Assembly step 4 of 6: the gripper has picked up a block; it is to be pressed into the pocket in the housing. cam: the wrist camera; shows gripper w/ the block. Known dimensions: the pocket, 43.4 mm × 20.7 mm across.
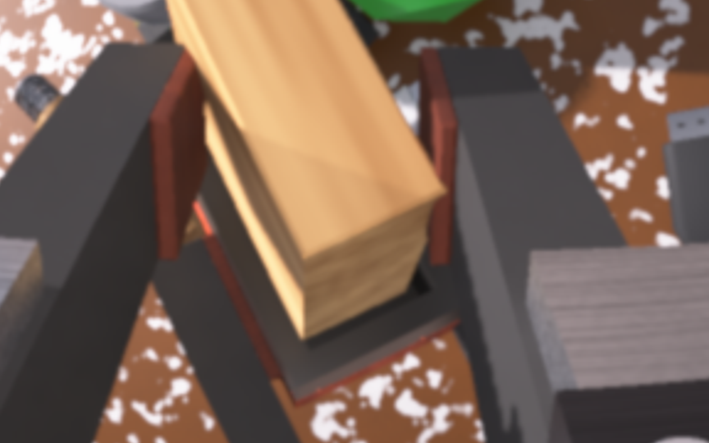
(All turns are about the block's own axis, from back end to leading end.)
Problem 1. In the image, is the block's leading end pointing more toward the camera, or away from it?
Away
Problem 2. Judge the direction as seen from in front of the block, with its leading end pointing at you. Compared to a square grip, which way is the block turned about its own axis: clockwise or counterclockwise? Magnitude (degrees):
Clockwise, 27°
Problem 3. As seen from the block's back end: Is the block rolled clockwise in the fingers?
No
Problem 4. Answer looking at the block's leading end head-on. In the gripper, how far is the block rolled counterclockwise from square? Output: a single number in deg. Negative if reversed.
-27
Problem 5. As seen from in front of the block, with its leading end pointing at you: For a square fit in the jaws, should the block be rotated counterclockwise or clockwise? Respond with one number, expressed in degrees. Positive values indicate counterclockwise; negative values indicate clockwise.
27
